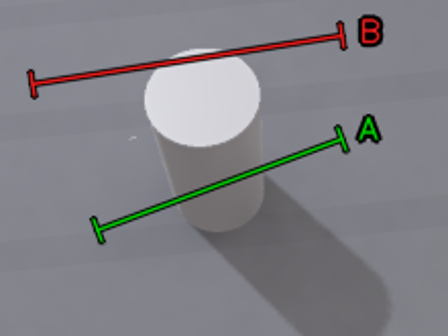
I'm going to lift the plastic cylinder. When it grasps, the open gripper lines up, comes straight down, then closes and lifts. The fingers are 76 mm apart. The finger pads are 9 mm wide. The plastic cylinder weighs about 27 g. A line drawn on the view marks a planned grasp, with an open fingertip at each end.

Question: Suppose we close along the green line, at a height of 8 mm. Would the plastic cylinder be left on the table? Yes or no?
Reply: No
